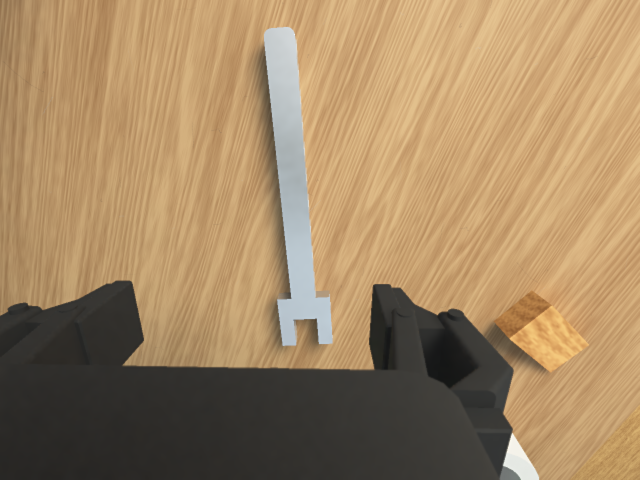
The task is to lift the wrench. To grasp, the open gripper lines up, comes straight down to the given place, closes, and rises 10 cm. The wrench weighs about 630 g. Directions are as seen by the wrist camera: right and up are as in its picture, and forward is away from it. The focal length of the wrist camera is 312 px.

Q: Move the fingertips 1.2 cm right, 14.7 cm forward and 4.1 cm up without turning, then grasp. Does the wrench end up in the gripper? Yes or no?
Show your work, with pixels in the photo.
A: Open fingertips: (253, 223) and (356, 224)
Their height above the table: 0.5 cm
Way in: clear.
The fingers overlap it by 0.7 cm from their tips.
Width at the pads: 2.2 cm
Once gripped, the pads press on it head-on.
Weight: about 630 g
Center of mass: (297, 223), 0.0 cm horizontally from the middle of where it's gripped
The pads can hold that.
Answer: Yes

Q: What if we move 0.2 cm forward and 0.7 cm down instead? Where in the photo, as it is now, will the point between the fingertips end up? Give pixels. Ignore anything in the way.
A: (255, 328)

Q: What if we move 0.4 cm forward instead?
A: (256, 310)

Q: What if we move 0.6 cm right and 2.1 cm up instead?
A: (269, 257)

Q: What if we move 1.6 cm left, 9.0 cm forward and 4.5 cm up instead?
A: (258, 214)

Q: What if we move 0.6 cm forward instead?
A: (257, 309)

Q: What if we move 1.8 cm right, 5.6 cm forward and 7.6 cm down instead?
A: (308, 426)

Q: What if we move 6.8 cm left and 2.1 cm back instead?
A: (22, 328)

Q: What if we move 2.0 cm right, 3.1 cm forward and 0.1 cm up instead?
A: (308, 296)
